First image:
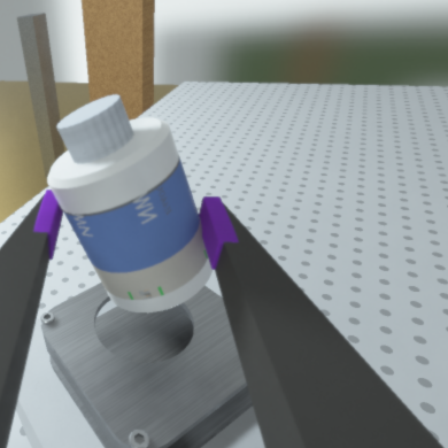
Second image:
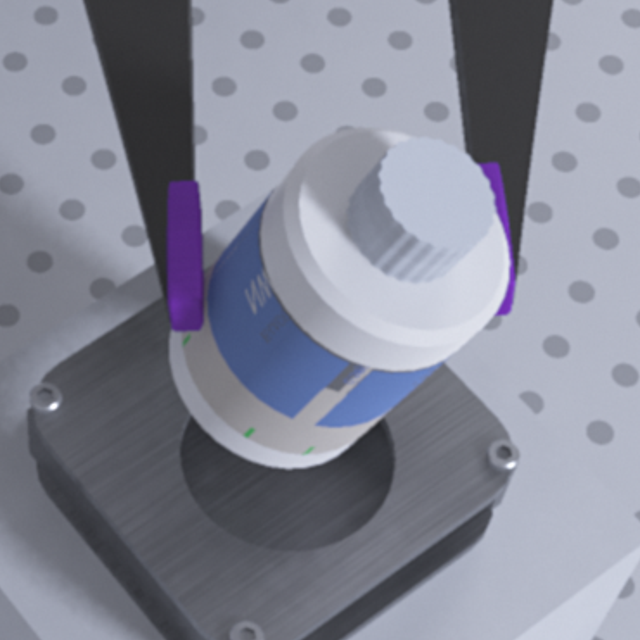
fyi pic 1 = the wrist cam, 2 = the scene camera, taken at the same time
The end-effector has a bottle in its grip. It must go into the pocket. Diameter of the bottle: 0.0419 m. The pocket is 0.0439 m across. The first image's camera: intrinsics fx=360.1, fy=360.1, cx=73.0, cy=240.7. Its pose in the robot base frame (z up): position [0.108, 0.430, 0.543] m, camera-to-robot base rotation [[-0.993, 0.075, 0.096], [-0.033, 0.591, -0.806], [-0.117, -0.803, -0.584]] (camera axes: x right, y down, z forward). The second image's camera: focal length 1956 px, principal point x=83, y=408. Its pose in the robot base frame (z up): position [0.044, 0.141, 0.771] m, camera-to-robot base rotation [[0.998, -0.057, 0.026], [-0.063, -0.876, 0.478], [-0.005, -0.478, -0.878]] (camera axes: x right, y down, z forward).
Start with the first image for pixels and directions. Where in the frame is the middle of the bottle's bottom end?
x=158, y=275
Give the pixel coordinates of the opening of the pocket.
x=142, y=320
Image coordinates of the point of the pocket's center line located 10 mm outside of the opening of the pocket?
x=142, y=305
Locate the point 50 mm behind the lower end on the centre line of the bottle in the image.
x=110, y=163
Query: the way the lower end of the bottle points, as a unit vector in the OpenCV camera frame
[0.43, 0.78, 0.46]
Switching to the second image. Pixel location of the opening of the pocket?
x=287, y=453
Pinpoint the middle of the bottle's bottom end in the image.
x=267, y=371
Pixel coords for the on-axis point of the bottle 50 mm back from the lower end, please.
x=386, y=246
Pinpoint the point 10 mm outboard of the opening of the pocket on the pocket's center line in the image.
x=291, y=430
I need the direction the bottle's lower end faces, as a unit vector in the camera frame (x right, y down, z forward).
[-0.32, 0.41, 0.86]
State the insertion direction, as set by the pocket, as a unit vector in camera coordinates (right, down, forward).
[0.00, 0.48, 0.88]
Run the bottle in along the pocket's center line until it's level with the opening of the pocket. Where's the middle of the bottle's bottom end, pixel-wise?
x=256, y=441
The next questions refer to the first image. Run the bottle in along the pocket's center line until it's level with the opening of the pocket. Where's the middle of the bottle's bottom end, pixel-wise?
x=157, y=325
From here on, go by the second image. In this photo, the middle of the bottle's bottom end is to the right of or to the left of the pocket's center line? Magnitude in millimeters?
Left, 6.6 mm
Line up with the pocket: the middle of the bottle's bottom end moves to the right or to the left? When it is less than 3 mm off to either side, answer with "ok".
Right
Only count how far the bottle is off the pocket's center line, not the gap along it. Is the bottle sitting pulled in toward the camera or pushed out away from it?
Pushed out away from the camera, 1.5 mm.
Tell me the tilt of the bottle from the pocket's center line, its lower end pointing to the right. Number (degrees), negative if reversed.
-19
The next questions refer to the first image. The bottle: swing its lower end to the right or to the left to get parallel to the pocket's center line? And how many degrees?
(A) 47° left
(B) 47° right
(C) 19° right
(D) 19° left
D
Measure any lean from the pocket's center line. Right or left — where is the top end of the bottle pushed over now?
It is pushed over to the left.
